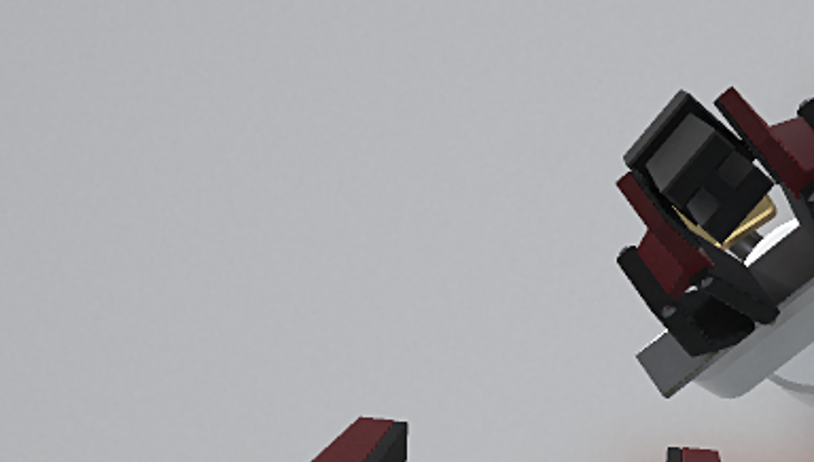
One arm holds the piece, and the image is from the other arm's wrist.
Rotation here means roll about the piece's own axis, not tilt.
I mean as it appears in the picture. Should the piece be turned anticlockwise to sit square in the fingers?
no
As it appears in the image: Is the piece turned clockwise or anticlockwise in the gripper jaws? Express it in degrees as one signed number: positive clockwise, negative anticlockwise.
-10
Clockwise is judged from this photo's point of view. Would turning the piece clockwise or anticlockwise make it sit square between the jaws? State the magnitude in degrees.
10 degrees clockwise
